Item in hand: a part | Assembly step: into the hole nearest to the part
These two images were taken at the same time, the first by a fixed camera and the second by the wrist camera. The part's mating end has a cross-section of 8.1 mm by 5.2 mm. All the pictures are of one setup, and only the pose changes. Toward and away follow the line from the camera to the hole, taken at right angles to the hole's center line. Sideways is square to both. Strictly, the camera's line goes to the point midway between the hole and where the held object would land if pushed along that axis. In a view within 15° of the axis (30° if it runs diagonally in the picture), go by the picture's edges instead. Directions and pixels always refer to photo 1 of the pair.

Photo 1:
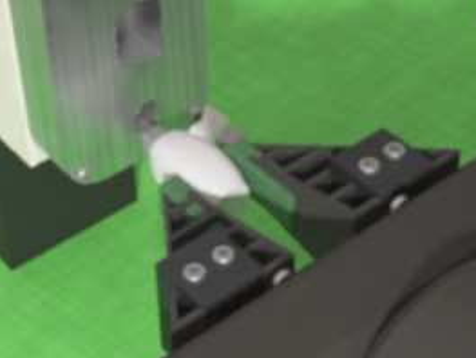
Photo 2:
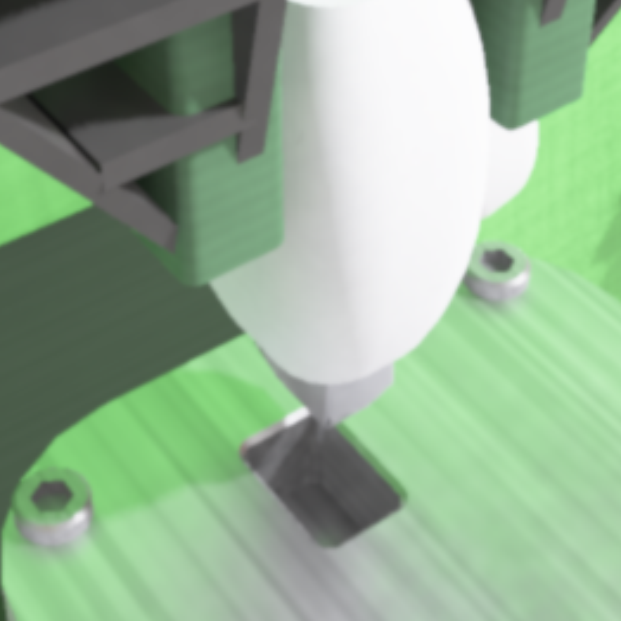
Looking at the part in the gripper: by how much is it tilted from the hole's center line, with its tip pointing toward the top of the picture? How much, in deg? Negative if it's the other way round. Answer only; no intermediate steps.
0
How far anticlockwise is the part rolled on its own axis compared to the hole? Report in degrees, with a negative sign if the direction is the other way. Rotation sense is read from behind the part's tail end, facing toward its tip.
0
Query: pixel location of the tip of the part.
[148, 137]
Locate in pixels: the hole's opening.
[146, 118]
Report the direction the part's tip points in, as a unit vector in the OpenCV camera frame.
[-0.58, -0.47, 0.67]
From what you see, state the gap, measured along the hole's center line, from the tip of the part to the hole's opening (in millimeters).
3.4

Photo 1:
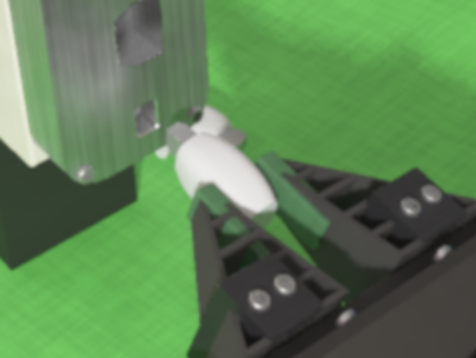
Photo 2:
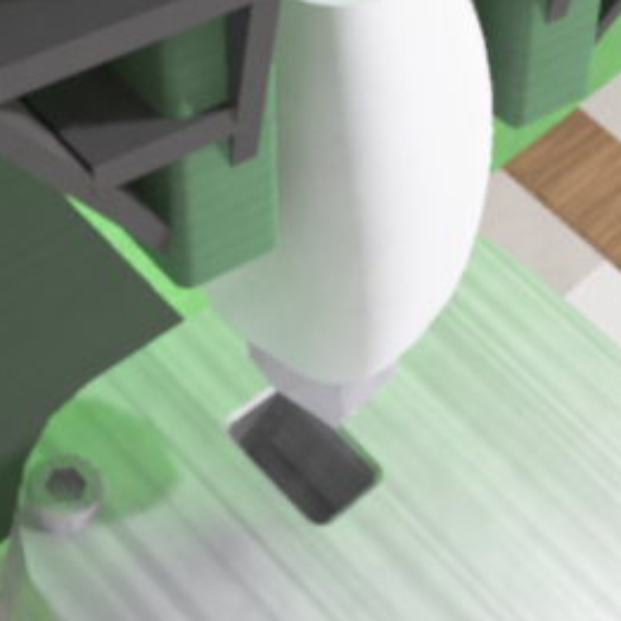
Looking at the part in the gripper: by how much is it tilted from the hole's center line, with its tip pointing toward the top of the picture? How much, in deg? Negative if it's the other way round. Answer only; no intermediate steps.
6
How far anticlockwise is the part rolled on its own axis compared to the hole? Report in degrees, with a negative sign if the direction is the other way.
3
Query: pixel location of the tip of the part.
[171, 131]
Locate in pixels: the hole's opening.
[146, 118]
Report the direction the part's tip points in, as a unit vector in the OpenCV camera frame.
[-0.62, -0.63, 0.47]
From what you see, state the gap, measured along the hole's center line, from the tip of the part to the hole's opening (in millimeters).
8.6

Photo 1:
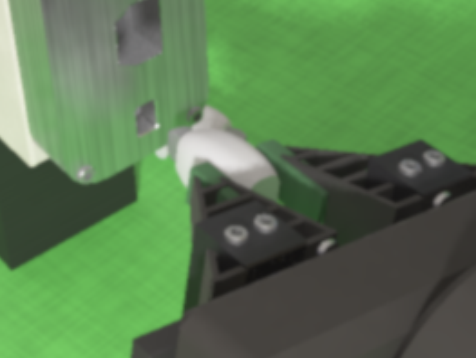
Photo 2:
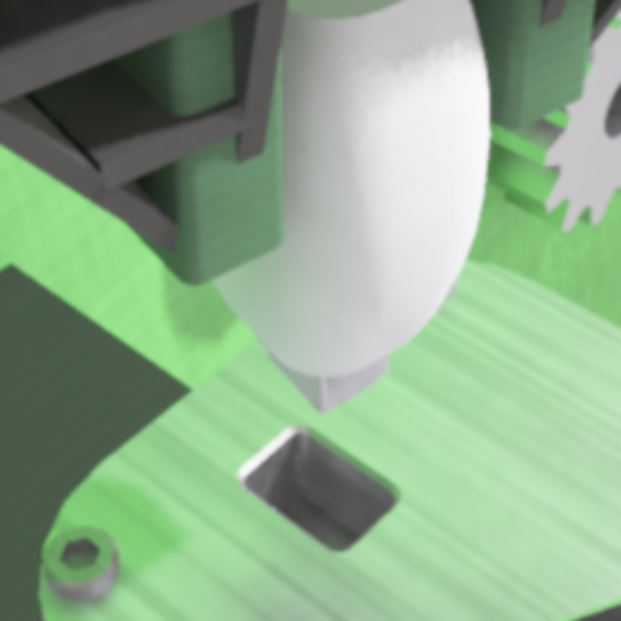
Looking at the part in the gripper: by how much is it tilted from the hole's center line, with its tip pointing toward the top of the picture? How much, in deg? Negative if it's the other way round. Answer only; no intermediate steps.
-3
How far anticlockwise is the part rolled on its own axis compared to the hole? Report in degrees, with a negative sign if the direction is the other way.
-12
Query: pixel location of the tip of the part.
[173, 138]
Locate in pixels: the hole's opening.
[146, 118]
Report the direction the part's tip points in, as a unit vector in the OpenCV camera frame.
[-0.58, -0.40, 0.71]
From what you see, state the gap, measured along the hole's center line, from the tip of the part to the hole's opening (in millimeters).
10.9

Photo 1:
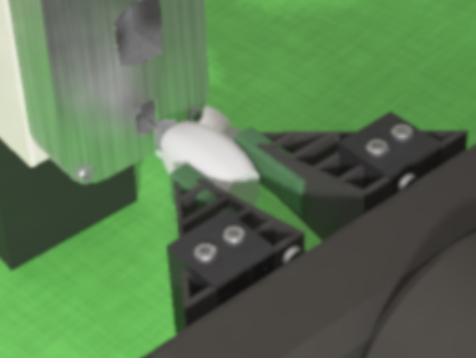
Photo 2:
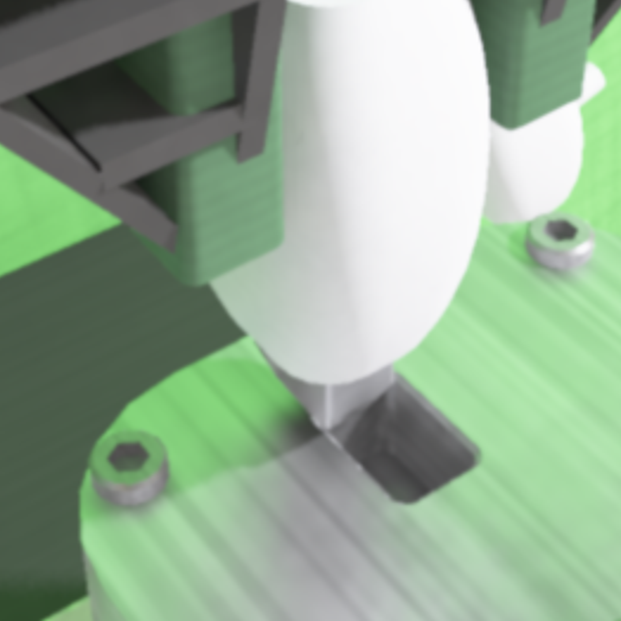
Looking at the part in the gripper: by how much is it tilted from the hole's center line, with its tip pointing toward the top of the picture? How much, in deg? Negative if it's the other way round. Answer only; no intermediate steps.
-1
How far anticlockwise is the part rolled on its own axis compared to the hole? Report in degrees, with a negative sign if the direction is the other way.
0
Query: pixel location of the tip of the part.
[159, 130]
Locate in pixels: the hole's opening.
[146, 118]
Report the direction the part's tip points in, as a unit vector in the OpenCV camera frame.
[-0.58, -0.44, 0.69]
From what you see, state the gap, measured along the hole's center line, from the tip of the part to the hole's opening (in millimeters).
1.7
